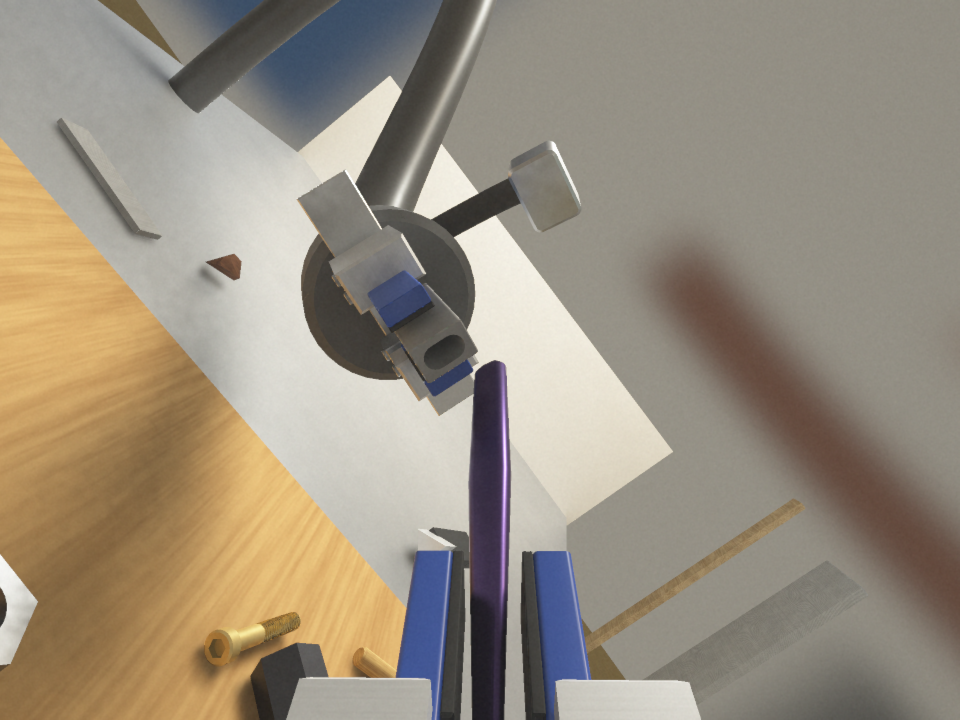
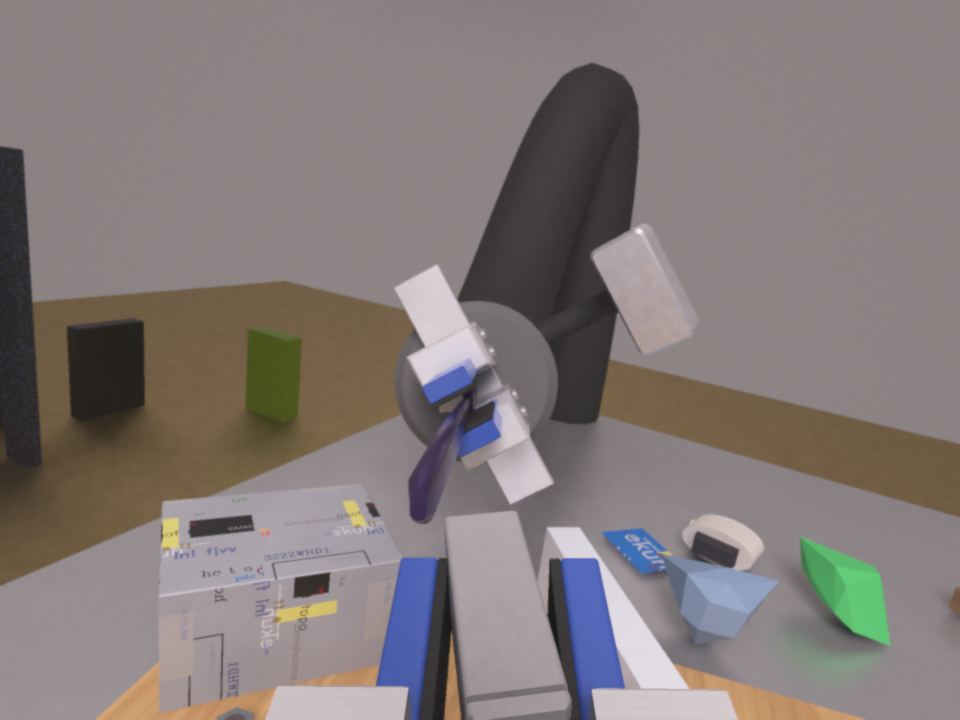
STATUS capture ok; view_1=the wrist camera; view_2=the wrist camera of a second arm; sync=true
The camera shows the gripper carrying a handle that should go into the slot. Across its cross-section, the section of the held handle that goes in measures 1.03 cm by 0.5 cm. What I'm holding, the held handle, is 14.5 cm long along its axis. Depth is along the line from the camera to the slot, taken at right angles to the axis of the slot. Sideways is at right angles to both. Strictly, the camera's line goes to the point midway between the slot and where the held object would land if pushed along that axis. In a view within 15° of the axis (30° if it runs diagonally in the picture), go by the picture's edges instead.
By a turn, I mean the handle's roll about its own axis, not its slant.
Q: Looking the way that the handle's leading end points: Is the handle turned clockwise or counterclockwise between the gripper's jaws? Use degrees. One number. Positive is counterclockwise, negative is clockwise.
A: +27
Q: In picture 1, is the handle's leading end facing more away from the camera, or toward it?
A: away
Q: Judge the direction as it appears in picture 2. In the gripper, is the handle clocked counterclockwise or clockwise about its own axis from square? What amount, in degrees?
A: clockwise, 27°
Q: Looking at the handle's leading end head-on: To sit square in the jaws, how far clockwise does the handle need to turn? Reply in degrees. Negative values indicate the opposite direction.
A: -27
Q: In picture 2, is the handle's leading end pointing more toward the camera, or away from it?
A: toward
